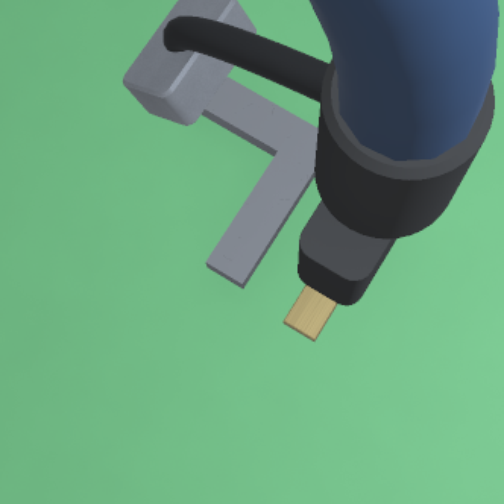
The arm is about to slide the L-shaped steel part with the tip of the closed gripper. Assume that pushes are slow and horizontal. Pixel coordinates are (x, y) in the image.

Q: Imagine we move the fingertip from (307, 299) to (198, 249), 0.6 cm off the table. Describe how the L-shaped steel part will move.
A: It slides, and turns clockwise by about 25° (seen from above).

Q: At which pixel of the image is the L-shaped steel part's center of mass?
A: (257, 163)

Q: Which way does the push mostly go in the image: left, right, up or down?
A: left
